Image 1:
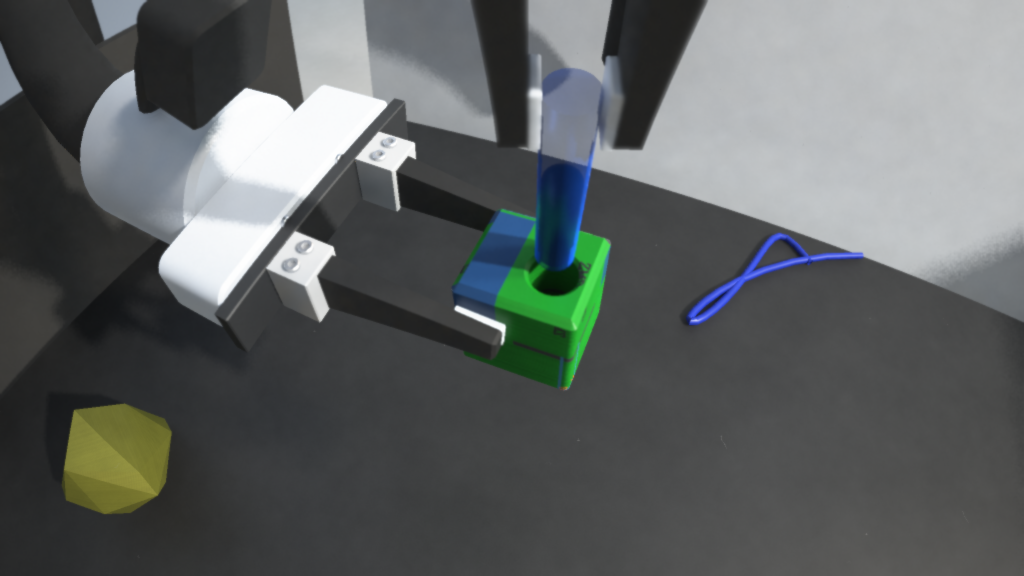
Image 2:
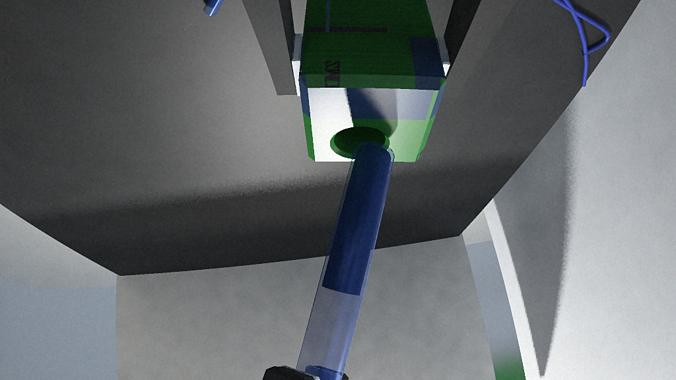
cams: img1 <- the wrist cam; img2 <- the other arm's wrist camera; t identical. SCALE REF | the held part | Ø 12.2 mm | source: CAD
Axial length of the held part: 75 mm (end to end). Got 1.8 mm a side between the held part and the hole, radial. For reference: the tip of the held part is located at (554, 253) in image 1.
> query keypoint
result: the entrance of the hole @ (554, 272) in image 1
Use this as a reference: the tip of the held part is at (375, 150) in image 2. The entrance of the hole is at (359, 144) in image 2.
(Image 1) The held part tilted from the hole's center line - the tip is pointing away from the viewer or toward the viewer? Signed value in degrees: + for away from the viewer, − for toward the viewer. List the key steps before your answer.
Tip at (554, 253)
50 mm back along its center line: (564, 162)
If it were straight, that would be at (560, 121)
The difference has a component of 34.8 px toward the viewer
At about 2.66 px/mm, that's 34.8 / 2.66 = 13.1 mm
Its back end leans asin(13.1 / 50) = 15° that way, so its tip points away from the viewer
=> 15
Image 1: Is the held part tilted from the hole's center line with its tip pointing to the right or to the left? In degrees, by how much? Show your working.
Tip at (554, 253)
50 mm back along its center line: (564, 162)
If it were straight, that would be at (560, 121)
The difference has a component of 5.5 px to the right
At about 4.29 px/mm, that's 5.5 / 4.29 = 1.3 mm
Its back end leans asin(1.3 / 50) = 1° that way, so its tip points to the left
=> left, 1°
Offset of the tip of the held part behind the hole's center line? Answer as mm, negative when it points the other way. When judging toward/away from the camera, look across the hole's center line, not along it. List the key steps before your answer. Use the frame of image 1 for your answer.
Image 1: tip at (554, 253), hole at (554, 272)
Image 2: tip at (375, 150), hole at (359, 144)
Let g be the gap along the axis, d the offset away from image 1's camera, and s the offset to the right in image 1
s ≈ -0.2 mm
In image 1 it looks 5.7 mm out along the axis: 0.61 g + 0.79 d = 5.7
In image 2 it looks 2.0 mm out along the axis: 0.84 g - 0.13 d + 0.53 s = 2.0
Solving: g = 3.2 mm, d = 4.7 mm
=> 4.7
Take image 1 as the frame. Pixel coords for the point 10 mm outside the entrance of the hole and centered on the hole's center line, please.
(555, 251)
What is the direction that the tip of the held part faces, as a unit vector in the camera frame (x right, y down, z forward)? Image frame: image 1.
[0.02, 0.36, 0.93]
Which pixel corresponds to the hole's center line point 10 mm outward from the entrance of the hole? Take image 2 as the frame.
(360, 172)
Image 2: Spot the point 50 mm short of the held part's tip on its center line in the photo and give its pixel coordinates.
(333, 319)
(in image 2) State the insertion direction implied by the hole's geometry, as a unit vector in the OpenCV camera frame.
[0.00, -0.90, 0.44]
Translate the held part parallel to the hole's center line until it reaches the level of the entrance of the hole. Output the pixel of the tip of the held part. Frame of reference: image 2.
(374, 141)
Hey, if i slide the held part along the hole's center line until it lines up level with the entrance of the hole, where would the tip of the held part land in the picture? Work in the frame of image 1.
(554, 260)
